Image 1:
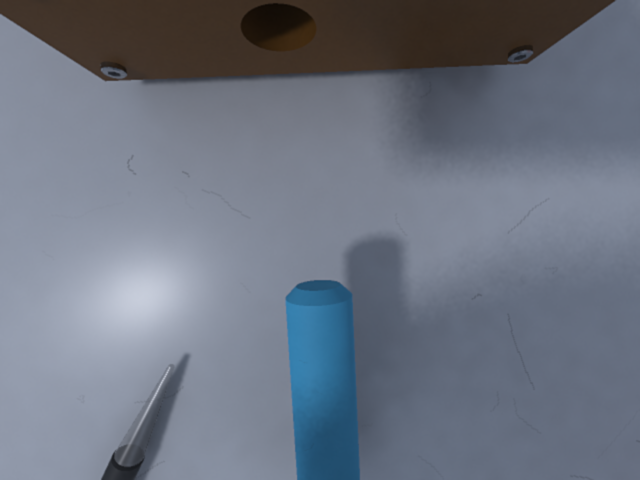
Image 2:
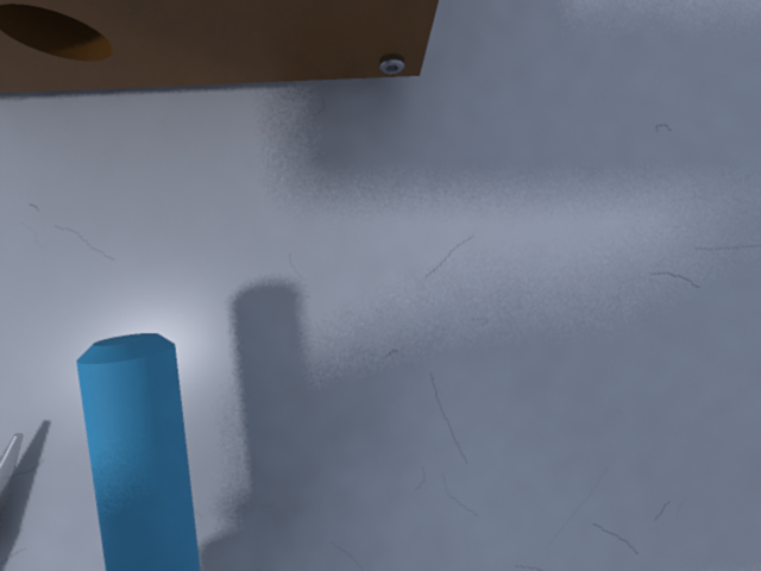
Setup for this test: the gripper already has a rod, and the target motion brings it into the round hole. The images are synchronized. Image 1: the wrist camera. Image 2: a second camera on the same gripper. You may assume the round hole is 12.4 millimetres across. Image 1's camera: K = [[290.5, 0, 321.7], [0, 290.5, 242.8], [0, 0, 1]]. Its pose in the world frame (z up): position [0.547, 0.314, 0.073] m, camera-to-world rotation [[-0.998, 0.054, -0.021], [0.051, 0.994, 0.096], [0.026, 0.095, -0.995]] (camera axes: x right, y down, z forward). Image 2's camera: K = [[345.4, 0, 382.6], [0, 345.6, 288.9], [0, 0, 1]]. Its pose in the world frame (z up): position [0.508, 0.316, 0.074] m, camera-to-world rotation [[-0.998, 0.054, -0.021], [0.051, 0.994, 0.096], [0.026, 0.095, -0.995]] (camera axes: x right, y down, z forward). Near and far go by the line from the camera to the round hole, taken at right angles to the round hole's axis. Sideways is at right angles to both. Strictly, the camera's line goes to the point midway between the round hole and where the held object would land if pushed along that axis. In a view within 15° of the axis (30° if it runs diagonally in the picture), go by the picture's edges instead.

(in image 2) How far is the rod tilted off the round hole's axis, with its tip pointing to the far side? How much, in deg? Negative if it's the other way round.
0
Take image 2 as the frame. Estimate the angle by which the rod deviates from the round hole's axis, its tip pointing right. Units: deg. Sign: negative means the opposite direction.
0
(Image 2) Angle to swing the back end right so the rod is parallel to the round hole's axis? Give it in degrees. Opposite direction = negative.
0
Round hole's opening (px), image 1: [279, 30]
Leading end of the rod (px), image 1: [318, 284]
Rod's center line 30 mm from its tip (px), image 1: [326, 437]
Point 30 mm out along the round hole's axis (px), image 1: [290, 211]
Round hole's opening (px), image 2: [56, 36]
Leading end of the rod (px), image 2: [127, 338]
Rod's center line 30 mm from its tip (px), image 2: [150, 520]
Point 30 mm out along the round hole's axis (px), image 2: [85, 251]
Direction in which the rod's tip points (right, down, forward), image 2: [-0.05, -0.99, -0.10]
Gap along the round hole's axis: 43 mm
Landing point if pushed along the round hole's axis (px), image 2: [89, 36]
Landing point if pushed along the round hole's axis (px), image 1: [304, 30]
